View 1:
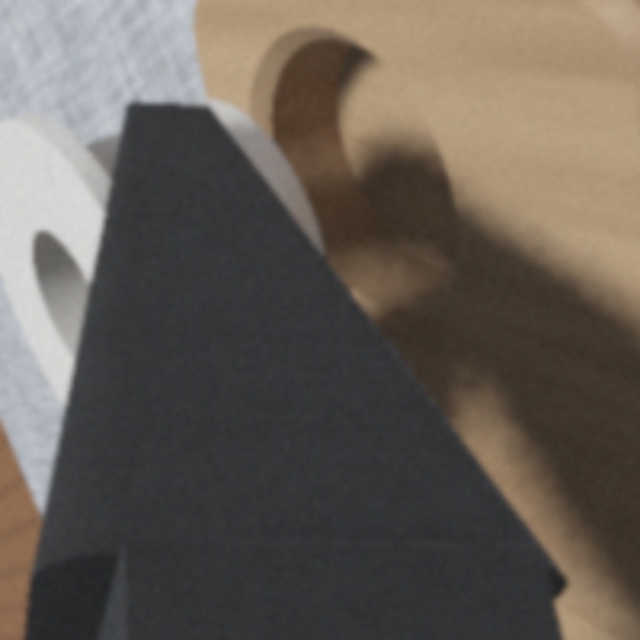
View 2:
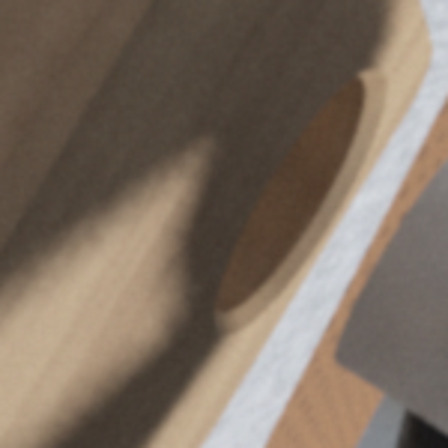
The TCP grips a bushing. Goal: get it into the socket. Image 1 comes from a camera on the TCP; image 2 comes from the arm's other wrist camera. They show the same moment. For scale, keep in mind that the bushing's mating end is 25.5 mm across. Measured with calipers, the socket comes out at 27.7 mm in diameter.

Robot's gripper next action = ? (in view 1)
Move the bushing 1.1 mm closer to the camera. Then guide it straight in.
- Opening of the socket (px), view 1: (343, 182)
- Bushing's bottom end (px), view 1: (243, 228)
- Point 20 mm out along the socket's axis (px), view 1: (169, 257)
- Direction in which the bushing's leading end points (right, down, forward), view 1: [0.87, -0.37, 0.32]
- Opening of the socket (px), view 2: (305, 205)
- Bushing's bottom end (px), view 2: (403, 255)
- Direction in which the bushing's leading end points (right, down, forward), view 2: [-0.85, -0.52, 0.10]
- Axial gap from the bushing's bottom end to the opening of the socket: 11.3 mm
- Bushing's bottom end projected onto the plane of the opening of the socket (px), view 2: (308, 196)
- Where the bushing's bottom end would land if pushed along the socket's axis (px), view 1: (338, 187)
